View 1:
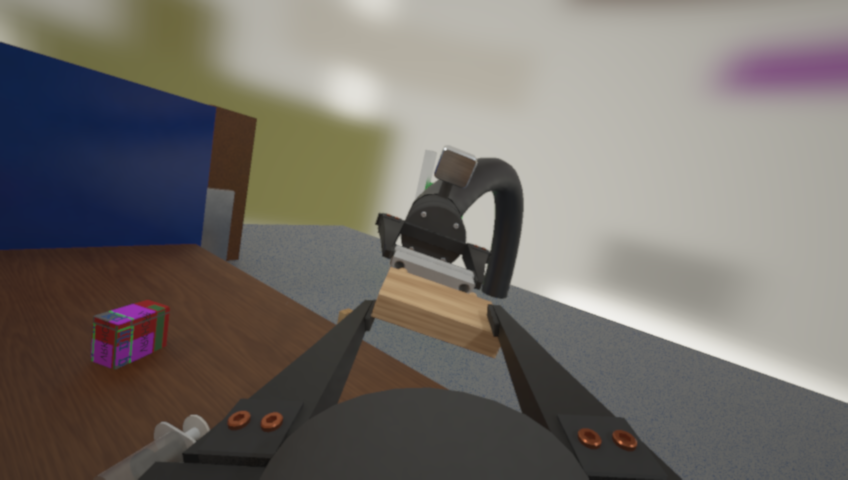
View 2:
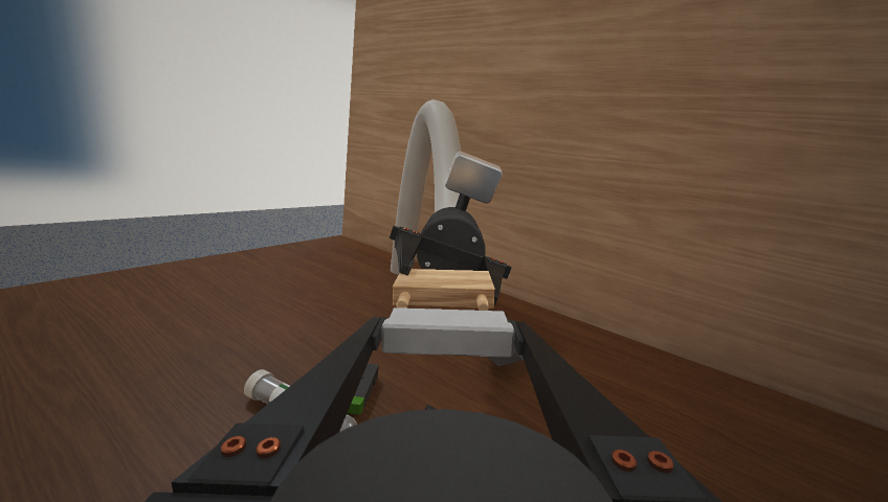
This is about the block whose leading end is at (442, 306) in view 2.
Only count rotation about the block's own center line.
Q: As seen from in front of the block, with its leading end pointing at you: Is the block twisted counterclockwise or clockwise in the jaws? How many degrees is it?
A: 18.0° counterclockwise

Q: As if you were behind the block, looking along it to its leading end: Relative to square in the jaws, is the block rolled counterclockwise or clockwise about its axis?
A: clockwise

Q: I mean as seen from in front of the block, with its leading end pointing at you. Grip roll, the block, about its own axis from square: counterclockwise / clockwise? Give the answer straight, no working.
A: counterclockwise
